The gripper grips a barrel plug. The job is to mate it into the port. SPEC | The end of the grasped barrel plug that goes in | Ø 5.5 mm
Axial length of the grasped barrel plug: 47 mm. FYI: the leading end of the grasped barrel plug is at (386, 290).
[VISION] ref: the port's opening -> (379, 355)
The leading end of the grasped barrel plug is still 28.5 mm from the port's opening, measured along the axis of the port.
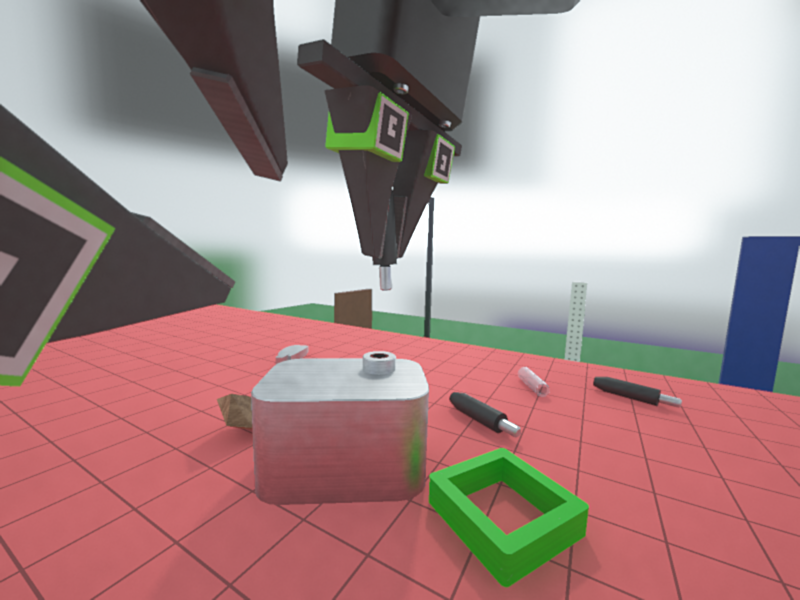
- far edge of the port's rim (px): (379, 353)
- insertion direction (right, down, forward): [-0.03, 0.99, 0.14]
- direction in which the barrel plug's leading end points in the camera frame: [0.05, 0.99, 0.10]
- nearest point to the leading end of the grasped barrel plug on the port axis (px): (380, 291)
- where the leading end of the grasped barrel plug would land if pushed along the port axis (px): (385, 354)
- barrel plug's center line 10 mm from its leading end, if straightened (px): (386, 267)

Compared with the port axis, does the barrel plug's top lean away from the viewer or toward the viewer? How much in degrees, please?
2° away

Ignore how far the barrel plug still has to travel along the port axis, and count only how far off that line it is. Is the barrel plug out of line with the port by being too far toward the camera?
No

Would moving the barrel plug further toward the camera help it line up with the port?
Yes

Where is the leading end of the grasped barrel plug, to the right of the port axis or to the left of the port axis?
right

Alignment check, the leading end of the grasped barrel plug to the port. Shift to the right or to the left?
left
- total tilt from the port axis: 5°
